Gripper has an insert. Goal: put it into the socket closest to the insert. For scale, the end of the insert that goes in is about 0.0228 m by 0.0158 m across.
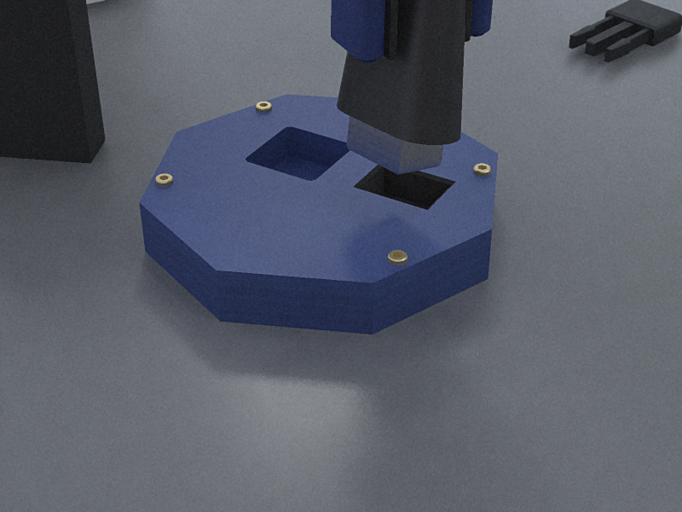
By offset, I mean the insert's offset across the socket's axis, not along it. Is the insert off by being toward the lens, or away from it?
Toward the lens, 12.0 mm.
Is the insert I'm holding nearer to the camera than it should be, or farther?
It's nearer than it should be.
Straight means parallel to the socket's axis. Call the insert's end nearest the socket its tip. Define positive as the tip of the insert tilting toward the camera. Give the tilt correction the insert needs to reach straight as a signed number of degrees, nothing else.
-11
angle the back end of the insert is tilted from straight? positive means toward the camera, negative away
-11°
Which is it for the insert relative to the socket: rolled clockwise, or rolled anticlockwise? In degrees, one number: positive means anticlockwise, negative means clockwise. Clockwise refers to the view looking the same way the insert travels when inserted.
-21
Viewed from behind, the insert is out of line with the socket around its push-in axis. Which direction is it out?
Clockwise
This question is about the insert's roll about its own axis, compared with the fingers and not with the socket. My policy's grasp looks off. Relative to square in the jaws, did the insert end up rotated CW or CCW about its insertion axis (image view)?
CCW
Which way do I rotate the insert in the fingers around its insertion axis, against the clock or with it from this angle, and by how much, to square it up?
With the clock, 10°
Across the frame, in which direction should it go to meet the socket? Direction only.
right
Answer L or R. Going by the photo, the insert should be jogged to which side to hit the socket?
R
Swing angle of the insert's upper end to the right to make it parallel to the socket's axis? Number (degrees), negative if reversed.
-5
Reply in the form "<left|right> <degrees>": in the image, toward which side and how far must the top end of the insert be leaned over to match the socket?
left 5
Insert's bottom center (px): (393, 157)
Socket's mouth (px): (404, 184)
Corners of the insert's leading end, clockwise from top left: (348, 149), (388, 142), (438, 166), (398, 174)
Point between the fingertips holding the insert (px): (411, 36)
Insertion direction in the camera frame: [0.00, 0.81, 0.58]
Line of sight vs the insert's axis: 71°
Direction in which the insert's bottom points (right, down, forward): [-0.10, 0.90, 0.42]
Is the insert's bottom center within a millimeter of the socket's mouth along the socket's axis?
No
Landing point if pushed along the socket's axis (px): (392, 205)
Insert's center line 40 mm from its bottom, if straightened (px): (395, 25)
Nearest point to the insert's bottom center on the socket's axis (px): (406, 137)
